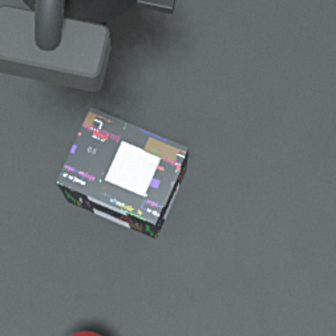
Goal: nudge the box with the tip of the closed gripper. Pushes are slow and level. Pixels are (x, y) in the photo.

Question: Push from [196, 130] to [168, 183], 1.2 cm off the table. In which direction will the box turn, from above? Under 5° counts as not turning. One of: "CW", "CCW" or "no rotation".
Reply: CW
